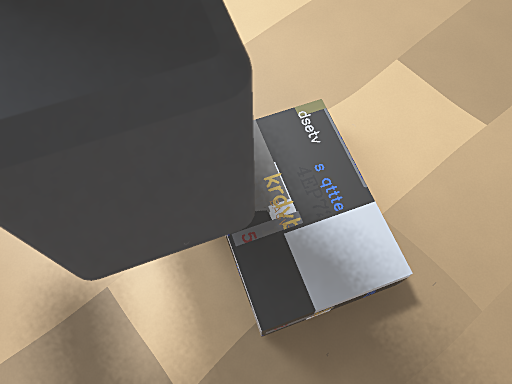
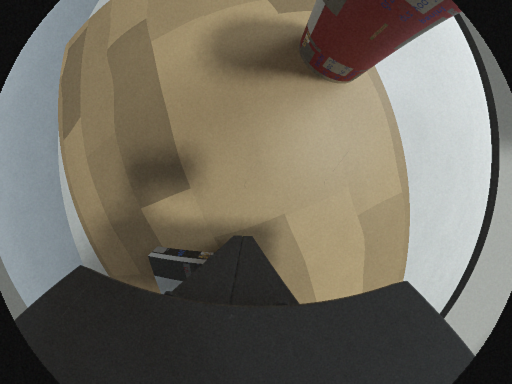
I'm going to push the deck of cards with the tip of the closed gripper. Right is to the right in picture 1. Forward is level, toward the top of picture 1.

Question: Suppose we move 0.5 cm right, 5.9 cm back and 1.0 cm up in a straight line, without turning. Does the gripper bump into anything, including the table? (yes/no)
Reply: no
